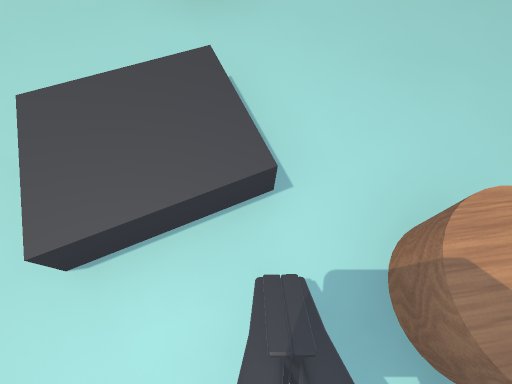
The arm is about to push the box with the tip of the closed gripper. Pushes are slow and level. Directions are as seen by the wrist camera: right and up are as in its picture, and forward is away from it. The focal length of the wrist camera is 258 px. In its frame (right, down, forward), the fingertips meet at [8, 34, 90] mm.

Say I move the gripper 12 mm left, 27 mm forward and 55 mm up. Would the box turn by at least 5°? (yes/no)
yes

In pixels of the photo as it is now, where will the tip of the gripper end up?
[247, 144]

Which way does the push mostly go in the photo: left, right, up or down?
up

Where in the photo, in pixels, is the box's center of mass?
[147, 143]

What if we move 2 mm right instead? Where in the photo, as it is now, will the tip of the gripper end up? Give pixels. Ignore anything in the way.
[285, 289]
